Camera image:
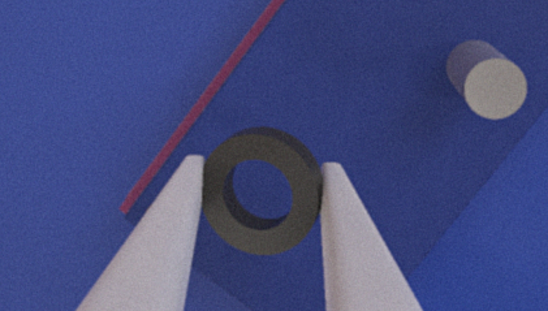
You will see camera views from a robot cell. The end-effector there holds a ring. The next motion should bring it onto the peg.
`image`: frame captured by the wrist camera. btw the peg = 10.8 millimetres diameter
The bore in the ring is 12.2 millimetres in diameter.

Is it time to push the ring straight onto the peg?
No. Swing the ring's tail end 13° right and 4° farther from the camera, pivoting on its leading end. Shift the ring 42.9 mm right and 4.0 mm closer to the camera. Then push it straight on.
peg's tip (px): (495, 88)
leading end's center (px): (266, 184)
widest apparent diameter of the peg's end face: 62 px
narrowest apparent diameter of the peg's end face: 60 px
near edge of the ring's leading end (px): (249, 127)
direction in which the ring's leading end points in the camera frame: [0.27, -0.12, 0.95]
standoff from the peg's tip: 4.9 mm
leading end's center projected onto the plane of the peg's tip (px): (267, 175)
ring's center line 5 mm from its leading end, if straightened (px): (264, 195)
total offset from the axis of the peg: 43.1 mm
